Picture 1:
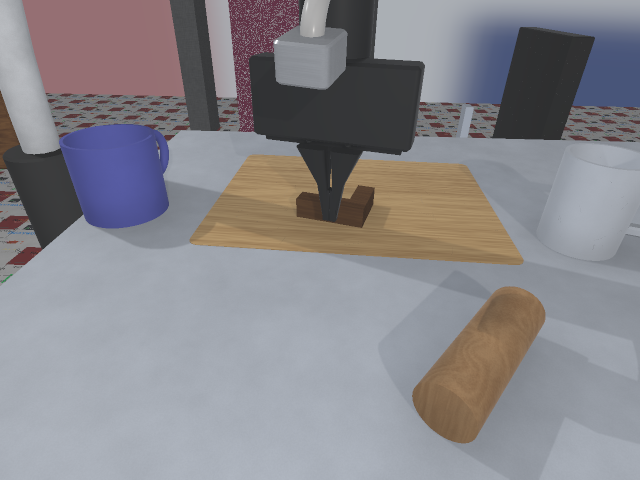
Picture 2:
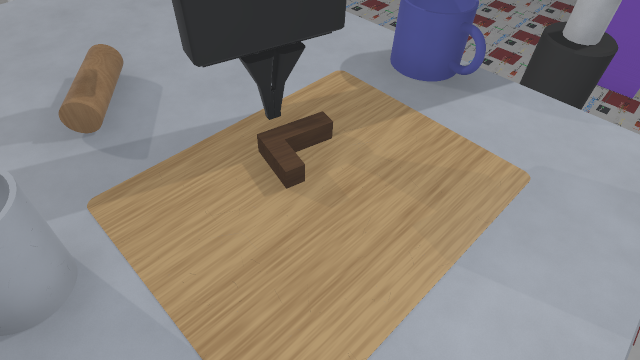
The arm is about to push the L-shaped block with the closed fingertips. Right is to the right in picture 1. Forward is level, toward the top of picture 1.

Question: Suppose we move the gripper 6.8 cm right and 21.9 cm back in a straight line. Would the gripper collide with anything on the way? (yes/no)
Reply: yes
